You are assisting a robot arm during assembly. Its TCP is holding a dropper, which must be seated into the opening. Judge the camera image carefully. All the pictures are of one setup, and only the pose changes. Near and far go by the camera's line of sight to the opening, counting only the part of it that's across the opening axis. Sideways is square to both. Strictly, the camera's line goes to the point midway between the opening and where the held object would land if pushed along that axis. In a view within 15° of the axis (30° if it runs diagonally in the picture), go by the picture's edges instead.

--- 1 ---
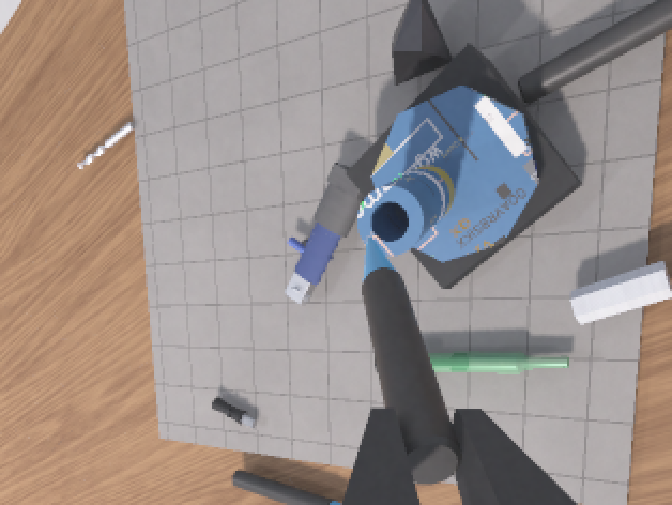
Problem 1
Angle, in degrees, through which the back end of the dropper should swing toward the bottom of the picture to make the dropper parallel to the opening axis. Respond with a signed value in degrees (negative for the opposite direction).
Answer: -8.2
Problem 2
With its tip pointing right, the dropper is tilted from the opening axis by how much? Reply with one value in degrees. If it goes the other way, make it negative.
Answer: -22.2
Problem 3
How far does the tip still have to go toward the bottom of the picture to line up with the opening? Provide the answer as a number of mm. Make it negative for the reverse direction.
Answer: -1
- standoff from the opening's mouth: 27 mm

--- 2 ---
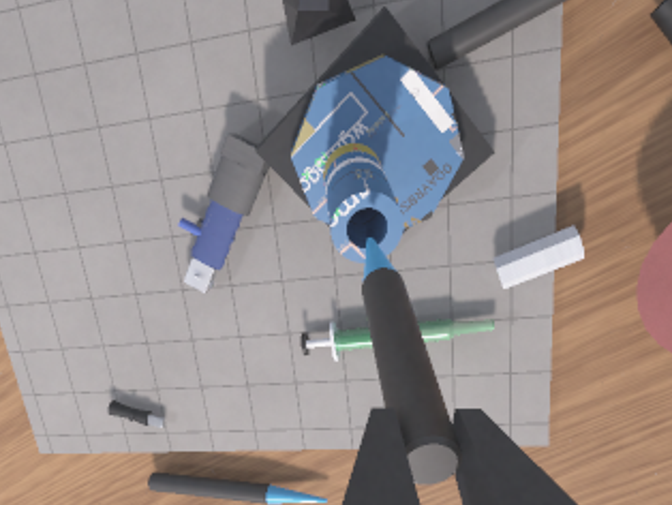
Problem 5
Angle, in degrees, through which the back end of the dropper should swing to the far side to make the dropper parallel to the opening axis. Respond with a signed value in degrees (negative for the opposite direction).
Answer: 0.0
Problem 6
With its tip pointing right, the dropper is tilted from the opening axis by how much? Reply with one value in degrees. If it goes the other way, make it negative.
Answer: 0.0
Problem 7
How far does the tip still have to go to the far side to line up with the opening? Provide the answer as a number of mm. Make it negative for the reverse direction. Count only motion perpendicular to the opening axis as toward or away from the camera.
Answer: 0
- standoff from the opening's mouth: 10 mm

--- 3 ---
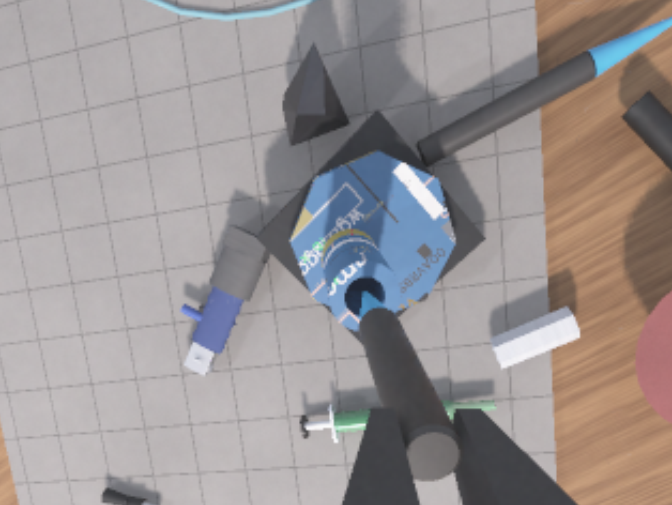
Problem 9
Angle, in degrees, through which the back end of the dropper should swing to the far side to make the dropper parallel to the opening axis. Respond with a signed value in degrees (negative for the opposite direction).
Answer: -0.2
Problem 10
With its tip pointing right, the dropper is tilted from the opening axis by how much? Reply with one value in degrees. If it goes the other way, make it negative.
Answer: -0.1
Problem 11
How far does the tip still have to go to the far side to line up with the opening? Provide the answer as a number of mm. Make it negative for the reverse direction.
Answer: 1
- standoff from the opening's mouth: 2 mm
